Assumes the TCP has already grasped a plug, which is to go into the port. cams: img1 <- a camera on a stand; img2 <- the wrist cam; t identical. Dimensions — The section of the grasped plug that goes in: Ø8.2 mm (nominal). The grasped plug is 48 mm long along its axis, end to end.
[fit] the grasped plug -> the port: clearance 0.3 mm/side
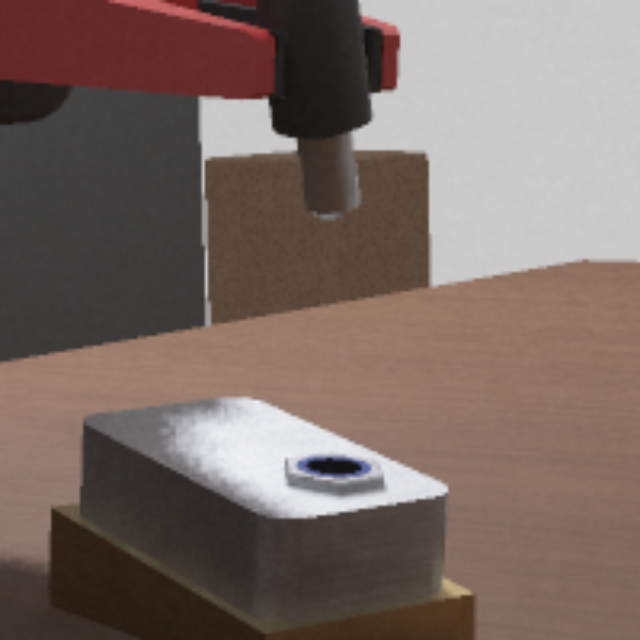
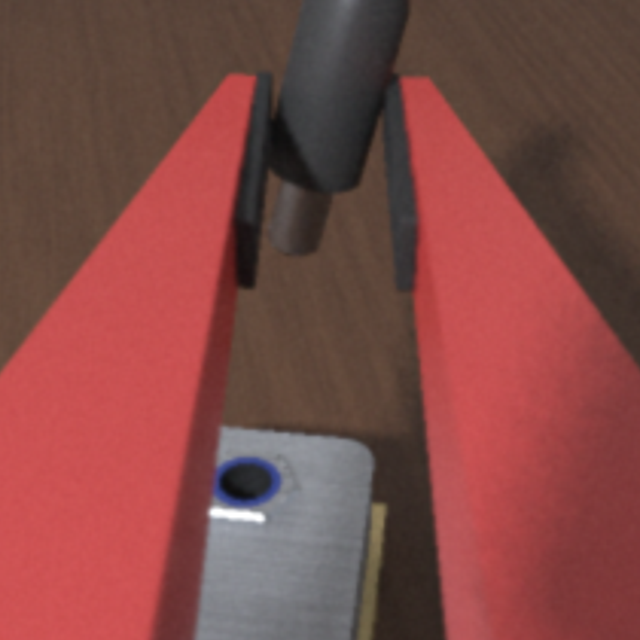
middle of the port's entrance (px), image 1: (334, 466)
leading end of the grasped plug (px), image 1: (334, 212)
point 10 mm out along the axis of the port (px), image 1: (337, 404)
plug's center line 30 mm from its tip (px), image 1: (309, 16)
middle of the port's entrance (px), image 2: (245, 481)
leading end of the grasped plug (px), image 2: (291, 246)
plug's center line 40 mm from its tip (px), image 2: (356, 4)
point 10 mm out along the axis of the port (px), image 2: (244, 433)
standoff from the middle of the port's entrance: 41.8 mm
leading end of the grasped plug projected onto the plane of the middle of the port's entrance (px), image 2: (292, 460)
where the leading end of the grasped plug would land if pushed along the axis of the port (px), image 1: (319, 482)
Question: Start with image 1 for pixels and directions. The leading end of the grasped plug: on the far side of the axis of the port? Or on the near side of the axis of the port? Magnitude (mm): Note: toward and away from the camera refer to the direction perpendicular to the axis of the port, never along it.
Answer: near side, 8.8 mm
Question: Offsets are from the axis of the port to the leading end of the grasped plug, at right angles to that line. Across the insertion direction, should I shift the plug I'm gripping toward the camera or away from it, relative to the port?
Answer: I should shift it away from the camera.
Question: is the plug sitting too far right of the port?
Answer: no
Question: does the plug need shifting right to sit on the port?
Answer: yes
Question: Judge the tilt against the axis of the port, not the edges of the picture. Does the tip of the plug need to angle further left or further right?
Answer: Further left
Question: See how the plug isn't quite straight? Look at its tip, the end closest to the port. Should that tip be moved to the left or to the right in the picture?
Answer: Left
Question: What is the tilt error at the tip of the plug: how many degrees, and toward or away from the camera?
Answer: 9° away from the camera
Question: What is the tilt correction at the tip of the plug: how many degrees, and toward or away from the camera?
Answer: 9° toward the camera
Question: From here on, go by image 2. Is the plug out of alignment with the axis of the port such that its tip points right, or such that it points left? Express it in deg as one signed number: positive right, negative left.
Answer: -13
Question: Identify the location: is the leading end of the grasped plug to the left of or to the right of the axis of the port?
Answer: right
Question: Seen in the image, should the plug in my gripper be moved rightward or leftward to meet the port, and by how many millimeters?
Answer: Leftward, 7.8 mm
